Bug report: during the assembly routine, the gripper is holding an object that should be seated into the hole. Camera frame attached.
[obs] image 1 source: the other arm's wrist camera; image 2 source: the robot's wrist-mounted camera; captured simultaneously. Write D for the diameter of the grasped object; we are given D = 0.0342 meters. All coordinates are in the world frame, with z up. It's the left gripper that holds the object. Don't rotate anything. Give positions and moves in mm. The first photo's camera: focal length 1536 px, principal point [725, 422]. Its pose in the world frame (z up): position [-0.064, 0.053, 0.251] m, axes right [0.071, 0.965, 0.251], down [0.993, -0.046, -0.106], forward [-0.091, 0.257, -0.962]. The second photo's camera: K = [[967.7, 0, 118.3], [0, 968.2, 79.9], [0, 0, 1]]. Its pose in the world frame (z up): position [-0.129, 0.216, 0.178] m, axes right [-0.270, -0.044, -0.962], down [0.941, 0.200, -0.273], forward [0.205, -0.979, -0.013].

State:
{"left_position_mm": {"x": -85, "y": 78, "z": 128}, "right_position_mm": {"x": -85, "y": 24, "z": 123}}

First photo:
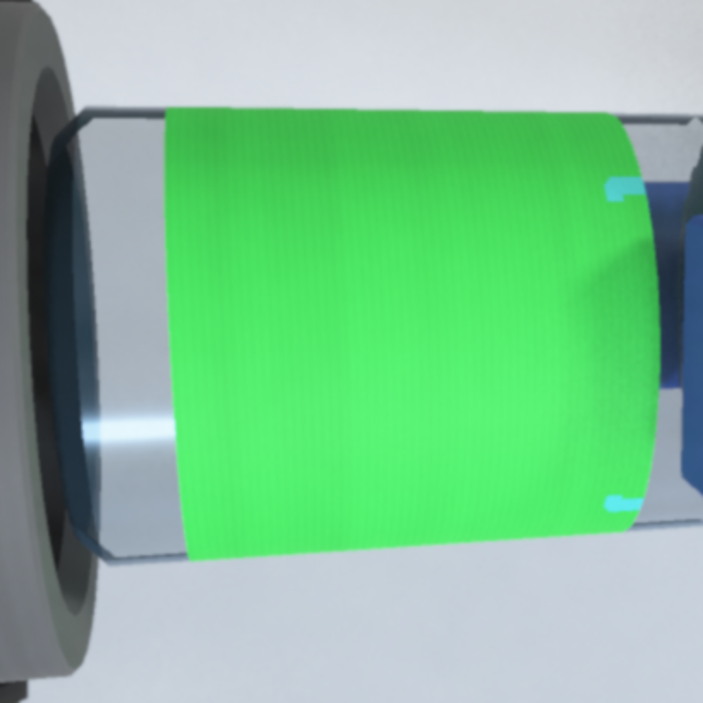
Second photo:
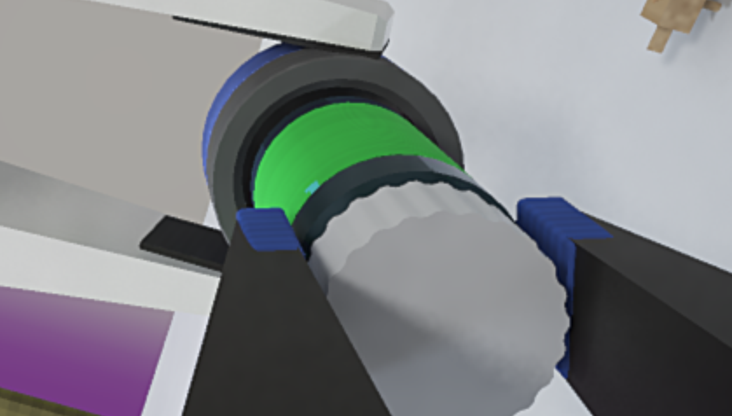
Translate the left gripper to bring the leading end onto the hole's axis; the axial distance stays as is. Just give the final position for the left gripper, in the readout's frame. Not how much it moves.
{"x": -85, "y": 78, "z": 128}
